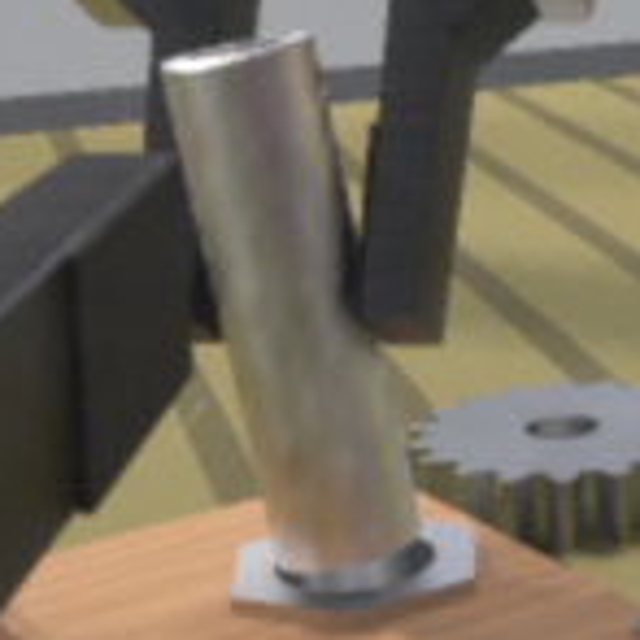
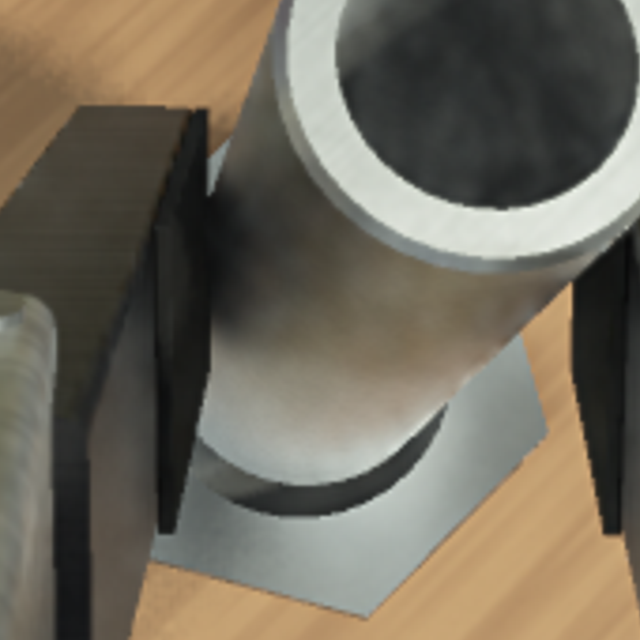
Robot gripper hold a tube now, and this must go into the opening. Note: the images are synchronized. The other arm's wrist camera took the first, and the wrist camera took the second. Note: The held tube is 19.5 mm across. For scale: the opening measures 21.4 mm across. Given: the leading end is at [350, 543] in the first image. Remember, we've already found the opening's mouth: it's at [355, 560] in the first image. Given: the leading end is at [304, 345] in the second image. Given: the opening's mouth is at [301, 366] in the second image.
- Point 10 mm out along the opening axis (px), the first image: [350, 489]
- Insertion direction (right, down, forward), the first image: [0.03, 0.98, 0.21]
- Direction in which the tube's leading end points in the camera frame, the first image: [0.18, 0.97, 0.18]
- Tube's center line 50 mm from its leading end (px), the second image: [425, 158]
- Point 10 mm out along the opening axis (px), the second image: [296, 337]
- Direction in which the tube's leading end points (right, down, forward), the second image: [-0.17, 0.27, 0.95]
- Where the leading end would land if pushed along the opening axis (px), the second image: [305, 353]
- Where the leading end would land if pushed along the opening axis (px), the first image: [351, 562]

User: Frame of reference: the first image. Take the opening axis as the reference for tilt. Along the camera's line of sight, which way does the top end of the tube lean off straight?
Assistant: Away from the camera

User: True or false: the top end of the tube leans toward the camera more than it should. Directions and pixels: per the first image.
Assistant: False

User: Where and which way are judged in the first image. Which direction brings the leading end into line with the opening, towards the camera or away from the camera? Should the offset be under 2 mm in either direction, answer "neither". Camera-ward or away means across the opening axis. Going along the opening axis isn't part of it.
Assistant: neither

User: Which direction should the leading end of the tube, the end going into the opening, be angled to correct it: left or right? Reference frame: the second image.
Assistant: right

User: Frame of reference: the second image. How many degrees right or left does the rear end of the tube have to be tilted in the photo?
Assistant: 9° left.

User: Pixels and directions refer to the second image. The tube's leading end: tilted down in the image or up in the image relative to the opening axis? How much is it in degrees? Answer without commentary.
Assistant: 0 degrees

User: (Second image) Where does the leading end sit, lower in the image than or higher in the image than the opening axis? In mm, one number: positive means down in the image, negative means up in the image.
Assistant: -1

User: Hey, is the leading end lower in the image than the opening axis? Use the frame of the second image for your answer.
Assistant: No
